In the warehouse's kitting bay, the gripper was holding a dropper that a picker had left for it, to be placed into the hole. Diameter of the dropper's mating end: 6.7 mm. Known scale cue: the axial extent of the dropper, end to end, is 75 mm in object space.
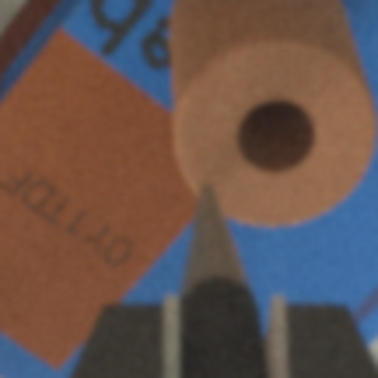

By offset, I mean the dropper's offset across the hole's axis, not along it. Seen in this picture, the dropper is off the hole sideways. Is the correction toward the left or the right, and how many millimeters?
Toward the right, 7.0 mm

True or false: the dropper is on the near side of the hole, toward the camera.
False

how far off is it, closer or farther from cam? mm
farther, 3.8 mm
